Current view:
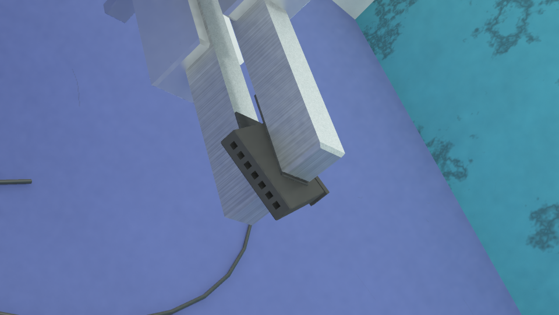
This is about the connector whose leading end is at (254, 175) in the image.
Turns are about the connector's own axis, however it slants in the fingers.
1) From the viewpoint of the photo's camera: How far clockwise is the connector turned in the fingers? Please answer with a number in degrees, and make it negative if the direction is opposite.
-1

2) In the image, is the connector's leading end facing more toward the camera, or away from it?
toward
